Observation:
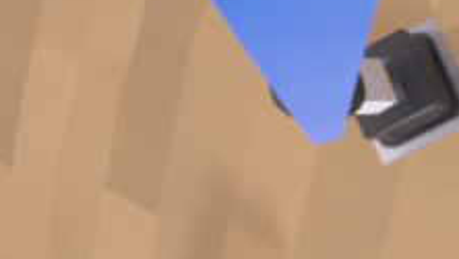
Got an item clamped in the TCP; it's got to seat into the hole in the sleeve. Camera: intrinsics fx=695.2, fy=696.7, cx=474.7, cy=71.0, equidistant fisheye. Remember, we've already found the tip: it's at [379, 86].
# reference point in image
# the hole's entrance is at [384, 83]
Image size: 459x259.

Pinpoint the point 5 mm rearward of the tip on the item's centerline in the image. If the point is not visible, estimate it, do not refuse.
[367, 86]
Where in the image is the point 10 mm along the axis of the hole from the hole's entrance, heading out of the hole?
[369, 79]
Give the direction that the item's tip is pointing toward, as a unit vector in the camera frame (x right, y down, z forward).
[0.47, 0.02, 0.88]
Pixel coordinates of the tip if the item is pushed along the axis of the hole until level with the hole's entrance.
[391, 89]
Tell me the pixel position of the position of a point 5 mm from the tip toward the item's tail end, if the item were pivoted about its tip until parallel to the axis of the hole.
[372, 83]
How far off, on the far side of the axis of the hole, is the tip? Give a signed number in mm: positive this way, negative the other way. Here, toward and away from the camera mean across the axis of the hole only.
-2.3
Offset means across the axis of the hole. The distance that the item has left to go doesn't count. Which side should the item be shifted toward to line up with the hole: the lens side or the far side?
the far side
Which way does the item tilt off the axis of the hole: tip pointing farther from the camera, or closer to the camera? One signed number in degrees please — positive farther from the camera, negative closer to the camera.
-12.9
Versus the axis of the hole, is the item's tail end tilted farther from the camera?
yes
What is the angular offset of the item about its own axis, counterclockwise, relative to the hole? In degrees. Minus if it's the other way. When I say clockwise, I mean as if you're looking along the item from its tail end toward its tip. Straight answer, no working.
0.0
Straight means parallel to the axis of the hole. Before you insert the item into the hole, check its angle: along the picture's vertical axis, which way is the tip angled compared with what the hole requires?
Up
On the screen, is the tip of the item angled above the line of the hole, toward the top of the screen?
Yes
